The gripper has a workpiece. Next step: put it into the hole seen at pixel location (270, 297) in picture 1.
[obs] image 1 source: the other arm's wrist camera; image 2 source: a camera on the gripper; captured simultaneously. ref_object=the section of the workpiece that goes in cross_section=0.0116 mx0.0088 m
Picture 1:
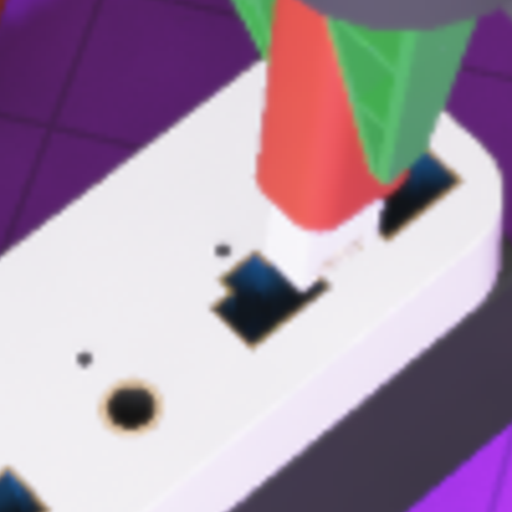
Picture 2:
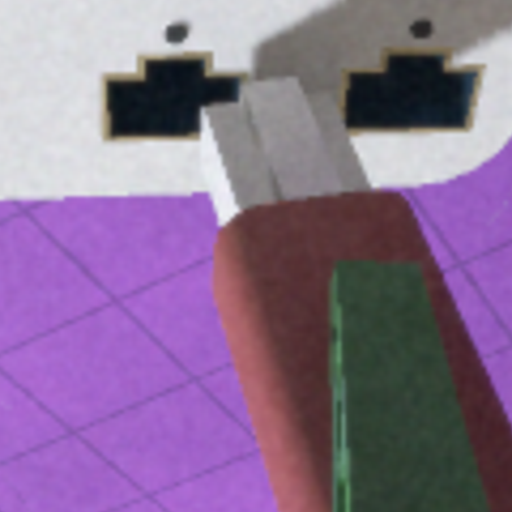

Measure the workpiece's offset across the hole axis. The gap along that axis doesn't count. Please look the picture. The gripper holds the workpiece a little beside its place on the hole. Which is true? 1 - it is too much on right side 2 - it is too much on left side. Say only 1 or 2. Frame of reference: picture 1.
1

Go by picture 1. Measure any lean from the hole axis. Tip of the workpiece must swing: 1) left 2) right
2

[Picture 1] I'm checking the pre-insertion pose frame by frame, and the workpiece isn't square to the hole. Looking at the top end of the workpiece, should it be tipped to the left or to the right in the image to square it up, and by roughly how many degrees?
To the left, about 7°

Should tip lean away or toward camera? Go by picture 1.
away

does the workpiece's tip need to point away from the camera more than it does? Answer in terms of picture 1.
yes

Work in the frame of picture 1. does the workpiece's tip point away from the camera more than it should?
no

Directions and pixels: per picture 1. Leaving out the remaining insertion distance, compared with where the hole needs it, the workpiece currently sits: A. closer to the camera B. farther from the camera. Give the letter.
B

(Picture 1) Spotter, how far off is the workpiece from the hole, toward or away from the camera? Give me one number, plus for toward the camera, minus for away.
-4.7 mm

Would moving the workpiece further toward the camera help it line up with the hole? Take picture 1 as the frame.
Yes
